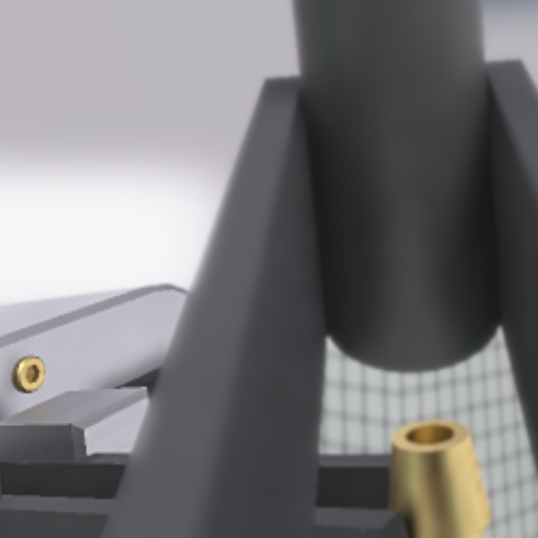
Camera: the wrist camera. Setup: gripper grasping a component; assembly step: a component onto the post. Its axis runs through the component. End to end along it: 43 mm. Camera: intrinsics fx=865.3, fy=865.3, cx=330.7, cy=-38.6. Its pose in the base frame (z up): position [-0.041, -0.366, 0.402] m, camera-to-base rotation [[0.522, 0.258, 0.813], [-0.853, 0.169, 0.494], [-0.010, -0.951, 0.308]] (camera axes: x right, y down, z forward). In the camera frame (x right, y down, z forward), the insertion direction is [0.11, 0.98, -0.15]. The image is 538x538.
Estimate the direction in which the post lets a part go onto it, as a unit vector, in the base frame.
[0.19, 0.00, -0.98]
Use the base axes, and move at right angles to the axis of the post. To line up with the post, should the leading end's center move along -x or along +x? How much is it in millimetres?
4 mm +x
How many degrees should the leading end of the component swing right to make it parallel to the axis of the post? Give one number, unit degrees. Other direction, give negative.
+2
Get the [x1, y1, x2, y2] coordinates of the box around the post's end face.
[391, 419, 469, 451]
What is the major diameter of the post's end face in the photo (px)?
78
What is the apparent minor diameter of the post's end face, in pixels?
31
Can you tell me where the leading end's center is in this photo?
(412, 318)
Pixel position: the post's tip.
(430, 434)
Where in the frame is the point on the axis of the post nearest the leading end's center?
(414, 305)
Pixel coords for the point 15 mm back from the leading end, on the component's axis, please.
(398, 151)
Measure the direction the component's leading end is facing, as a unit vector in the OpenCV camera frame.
[0.09, 0.98, 0.19]
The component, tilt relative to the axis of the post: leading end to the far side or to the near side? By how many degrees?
20° to the far side
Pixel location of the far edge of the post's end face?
(428, 419)
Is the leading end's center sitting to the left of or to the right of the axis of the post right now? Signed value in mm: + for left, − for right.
0
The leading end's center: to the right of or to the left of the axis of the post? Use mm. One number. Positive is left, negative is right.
0
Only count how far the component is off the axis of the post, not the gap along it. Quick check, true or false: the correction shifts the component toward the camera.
False
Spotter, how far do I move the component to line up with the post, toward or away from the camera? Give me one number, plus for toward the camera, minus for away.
-4 mm
